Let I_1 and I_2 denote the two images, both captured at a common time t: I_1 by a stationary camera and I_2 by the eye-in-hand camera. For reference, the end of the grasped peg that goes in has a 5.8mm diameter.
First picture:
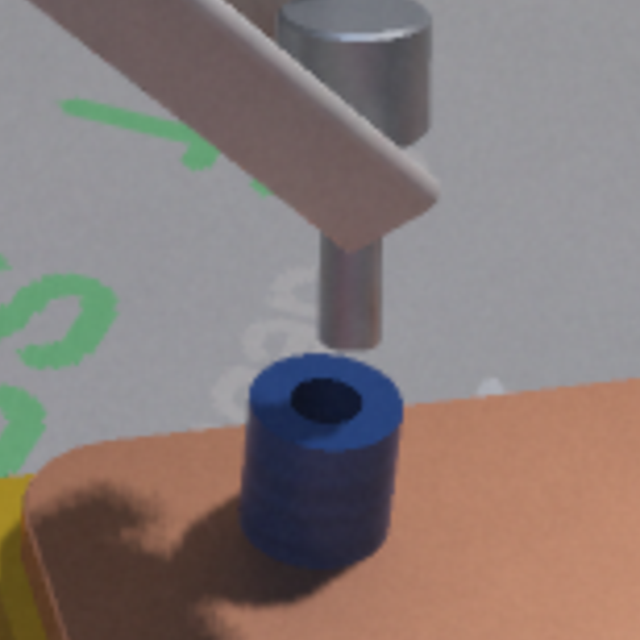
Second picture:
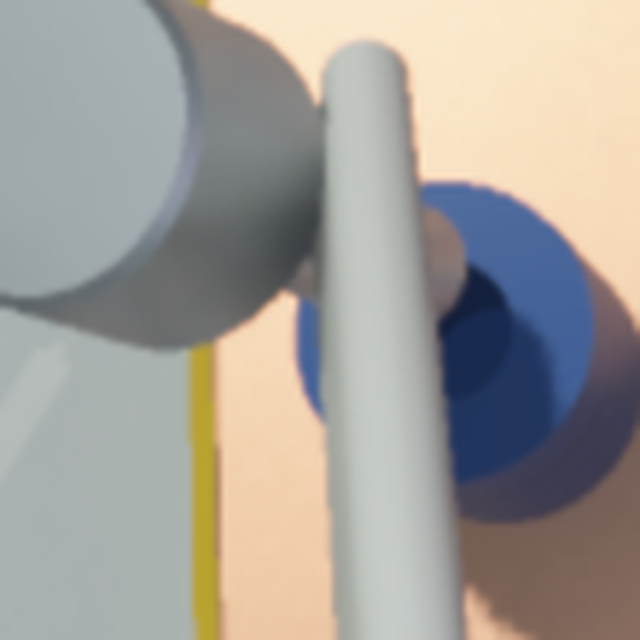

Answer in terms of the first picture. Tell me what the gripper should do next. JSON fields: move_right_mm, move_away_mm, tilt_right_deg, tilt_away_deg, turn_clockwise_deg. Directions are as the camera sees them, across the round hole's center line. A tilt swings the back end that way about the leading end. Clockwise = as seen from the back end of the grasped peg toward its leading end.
{"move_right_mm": -1.5, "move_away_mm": -0.5, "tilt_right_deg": 5, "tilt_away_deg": -12, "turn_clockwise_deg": 0}
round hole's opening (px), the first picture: [326, 400]
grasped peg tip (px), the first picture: [349, 338]
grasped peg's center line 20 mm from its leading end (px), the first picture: [352, 129]
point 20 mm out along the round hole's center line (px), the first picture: [345, 218]
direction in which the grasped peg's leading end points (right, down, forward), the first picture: [-0.01, 0.98, 0.20]
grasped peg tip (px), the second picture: [407, 267]
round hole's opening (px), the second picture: [441, 330]
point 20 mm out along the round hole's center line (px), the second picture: [333, 243]
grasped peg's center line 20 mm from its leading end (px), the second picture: [185, 184]
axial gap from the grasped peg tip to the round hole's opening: 6.7 mm
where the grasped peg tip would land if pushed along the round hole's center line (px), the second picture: [441, 295]
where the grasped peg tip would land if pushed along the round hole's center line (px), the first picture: [343, 399]
